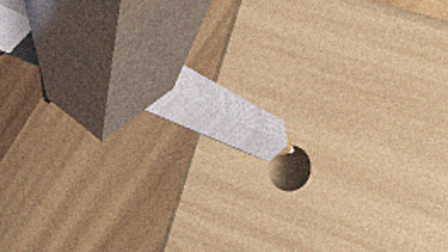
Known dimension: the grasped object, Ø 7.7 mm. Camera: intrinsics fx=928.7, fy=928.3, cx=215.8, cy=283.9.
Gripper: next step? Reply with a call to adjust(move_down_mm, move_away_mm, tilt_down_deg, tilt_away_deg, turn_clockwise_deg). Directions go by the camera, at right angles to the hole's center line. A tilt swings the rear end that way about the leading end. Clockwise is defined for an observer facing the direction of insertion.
adjust(3.2, 1.9, 5, 2, 0)
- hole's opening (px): (289, 168)
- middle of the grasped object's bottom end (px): (291, 150)
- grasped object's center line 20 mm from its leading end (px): (250, 130)
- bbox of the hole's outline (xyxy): [268, 145, 311, 191]
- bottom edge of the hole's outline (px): (285, 191)
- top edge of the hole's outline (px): (293, 145)
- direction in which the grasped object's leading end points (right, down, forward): [0.39, 0.02, 0.92]
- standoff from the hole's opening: 5.1 mm
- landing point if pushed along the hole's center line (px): (302, 152)
